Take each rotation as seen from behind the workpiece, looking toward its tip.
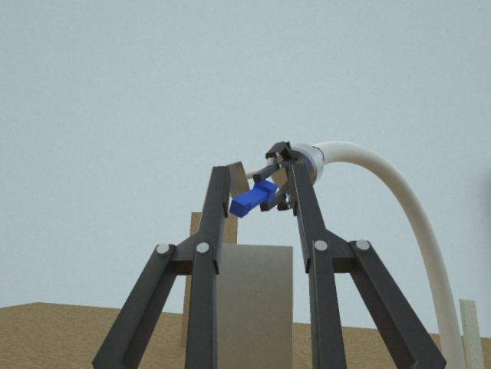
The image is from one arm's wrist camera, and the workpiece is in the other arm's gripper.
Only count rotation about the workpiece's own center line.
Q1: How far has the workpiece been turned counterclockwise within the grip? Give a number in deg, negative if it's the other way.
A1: 31.8
